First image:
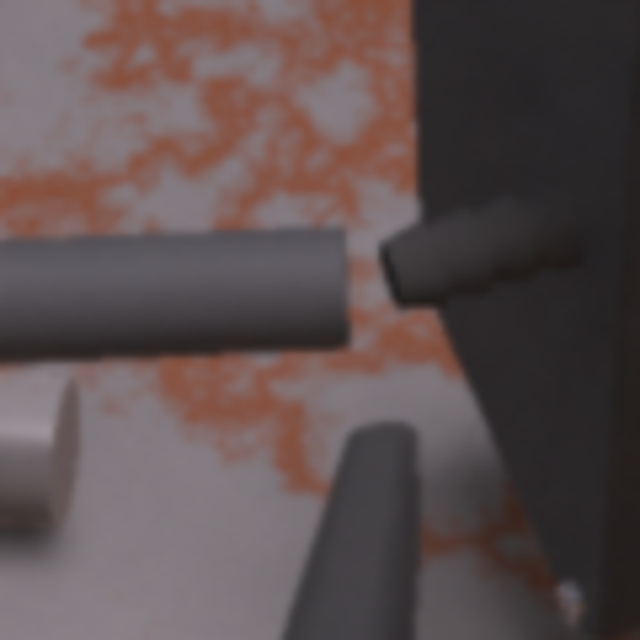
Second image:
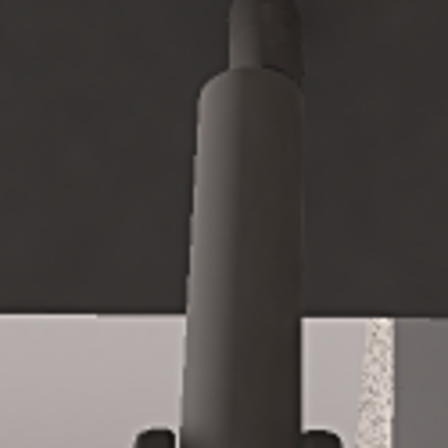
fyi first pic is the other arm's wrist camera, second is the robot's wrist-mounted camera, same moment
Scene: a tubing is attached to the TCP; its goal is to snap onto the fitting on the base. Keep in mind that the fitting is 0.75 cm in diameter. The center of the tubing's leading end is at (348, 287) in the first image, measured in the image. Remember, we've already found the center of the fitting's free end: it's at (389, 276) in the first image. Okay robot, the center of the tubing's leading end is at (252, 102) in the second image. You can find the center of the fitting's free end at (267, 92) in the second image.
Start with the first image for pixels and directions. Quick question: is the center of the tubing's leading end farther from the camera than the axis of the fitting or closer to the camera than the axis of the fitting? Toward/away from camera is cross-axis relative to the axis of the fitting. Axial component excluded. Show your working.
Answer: The first image: leading end at (348, 287), fitting at (389, 276)
The second image: leading end at (252, 102), fitting at (267, 92)
Let g be the gap along the axis, d the offset away from the first image's camera, and s the offset downward in the first image
s ≈ -0.1 mm
In the first image it looks 3.4 mm out along the axis: 0.98 g + 0.18 d = 3.4
In the second image it looks -1.5 mm across the axis (right is positive): 0.78 d + 0.63 s = -1.5
Solving: g = 3.8 mm, d = -1.8 mm
Final answer: closer
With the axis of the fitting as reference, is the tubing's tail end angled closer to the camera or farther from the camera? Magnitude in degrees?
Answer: farther, 8°
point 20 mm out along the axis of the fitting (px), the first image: (149, 349)
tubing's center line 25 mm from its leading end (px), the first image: (28, 301)
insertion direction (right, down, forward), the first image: [0.92, -0.29, 0.26]
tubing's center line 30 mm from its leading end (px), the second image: (243, 365)
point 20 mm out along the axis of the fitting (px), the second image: (272, 205)
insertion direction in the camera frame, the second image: [-0.01, -0.62, 0.78]
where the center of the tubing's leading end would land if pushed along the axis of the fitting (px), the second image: (251, 83)
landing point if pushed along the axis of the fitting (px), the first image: (393, 274)
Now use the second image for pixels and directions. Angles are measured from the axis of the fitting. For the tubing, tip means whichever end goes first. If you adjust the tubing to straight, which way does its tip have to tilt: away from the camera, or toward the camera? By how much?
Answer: Away from the camera, 16 degrees
